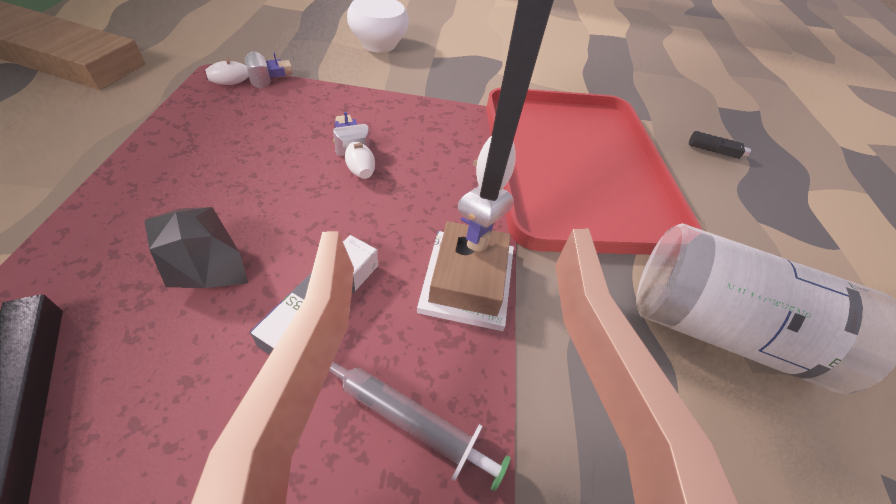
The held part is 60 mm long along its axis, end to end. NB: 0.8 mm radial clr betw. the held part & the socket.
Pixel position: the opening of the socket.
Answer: [464, 245]
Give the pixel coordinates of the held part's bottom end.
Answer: [476, 244]
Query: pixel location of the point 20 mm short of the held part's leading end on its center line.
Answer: [484, 212]
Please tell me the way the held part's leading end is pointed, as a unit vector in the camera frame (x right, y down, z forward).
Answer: [-0.15, 0.78, 0.61]
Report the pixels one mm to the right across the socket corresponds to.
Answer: 1.9
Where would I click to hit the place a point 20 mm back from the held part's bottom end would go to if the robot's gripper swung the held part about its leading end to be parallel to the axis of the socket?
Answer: [483, 218]
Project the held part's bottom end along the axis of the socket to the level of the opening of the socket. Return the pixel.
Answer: [475, 248]
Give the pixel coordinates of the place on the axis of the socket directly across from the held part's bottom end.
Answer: [464, 242]
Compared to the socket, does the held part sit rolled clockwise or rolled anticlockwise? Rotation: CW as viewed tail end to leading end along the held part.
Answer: clockwise
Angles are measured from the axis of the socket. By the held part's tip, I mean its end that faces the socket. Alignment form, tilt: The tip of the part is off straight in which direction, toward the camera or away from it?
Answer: The tip is off straight by 12.6° toward the camera.
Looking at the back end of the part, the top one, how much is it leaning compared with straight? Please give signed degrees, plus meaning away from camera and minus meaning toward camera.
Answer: +12.6°
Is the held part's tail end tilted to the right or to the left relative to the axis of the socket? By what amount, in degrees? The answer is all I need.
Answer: right, 0.1°
